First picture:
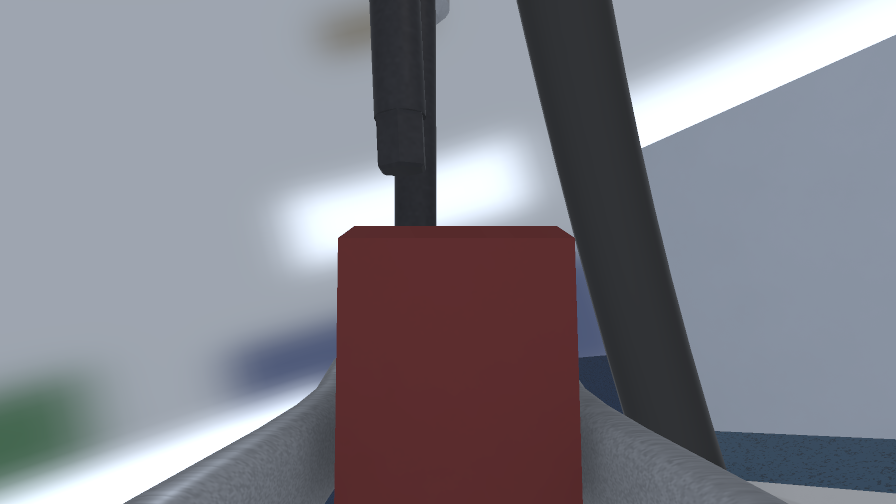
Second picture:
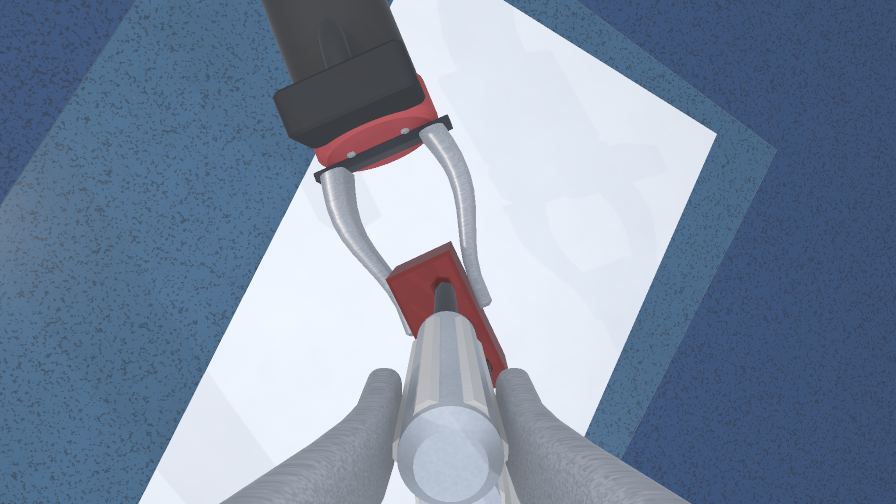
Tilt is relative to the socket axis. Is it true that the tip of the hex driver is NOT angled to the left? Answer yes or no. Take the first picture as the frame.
yes

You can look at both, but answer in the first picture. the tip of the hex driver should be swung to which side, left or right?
left

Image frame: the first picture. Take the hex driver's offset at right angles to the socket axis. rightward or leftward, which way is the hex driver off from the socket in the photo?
leftward

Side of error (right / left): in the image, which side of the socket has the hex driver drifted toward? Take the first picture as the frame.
Left
